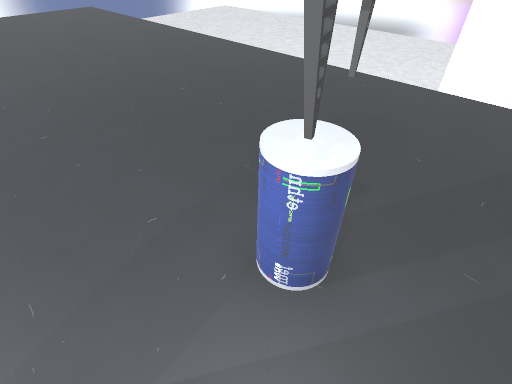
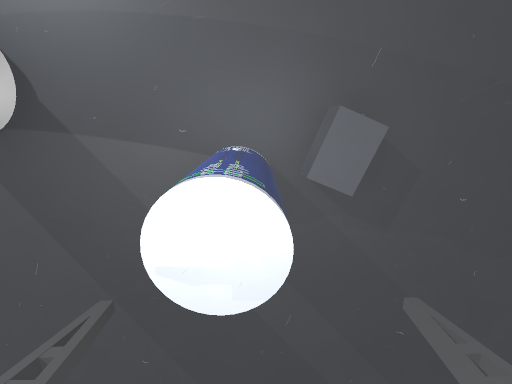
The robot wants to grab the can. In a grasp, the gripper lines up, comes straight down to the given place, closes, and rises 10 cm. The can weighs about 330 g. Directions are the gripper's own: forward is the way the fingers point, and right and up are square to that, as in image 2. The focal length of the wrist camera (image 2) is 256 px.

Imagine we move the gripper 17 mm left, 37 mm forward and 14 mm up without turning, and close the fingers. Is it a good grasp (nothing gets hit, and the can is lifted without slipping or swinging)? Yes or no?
Yes

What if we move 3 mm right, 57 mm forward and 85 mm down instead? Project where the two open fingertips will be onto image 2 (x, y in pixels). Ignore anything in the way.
(185, 354) and (341, 352)

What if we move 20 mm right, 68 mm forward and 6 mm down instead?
(206, 236) and (372, 234)
